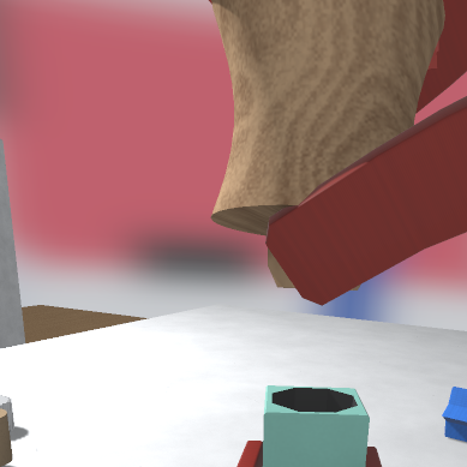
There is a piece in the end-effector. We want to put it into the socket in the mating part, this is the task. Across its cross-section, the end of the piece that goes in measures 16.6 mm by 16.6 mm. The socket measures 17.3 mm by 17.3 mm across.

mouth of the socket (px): [313, 399]
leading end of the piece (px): [317, 288]
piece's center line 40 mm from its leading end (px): [330, 26]
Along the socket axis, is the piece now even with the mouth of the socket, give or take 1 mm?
no
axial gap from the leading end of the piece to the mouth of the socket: 22.9 mm
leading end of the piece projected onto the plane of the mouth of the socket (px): [311, 413]
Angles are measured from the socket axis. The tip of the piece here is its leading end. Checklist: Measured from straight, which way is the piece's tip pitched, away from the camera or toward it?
The tip is pitched 6° toward the camera.
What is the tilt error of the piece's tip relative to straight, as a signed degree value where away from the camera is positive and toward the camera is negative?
-6°
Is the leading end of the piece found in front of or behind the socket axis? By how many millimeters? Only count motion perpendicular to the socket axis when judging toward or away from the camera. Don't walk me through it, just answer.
in front, 9.3 mm
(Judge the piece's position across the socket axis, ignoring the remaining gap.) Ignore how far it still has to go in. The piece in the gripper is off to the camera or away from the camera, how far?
To the camera, 9.3 mm.
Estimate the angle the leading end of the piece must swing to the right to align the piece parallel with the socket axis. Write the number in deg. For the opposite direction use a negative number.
0
